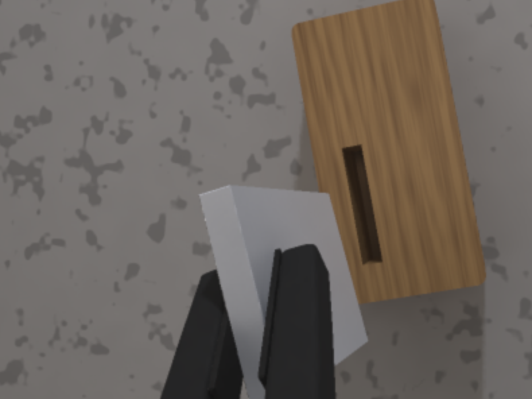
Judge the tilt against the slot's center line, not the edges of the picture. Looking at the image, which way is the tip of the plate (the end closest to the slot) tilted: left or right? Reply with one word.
right
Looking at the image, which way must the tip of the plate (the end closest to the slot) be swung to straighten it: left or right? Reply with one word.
left
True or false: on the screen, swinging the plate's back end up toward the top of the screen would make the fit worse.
True
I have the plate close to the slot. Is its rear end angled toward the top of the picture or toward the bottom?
Top
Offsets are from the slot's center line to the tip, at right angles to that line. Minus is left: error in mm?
1 mm
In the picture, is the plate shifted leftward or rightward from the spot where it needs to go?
It's shifted rightward.
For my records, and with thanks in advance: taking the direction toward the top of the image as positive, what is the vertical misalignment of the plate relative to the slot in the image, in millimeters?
-14 mm
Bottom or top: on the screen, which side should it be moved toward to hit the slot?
top
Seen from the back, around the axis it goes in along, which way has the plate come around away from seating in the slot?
Counterclockwise
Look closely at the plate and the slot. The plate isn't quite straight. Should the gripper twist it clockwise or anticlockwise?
clockwise
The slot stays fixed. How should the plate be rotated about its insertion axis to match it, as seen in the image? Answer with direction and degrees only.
clockwise 6 degrees
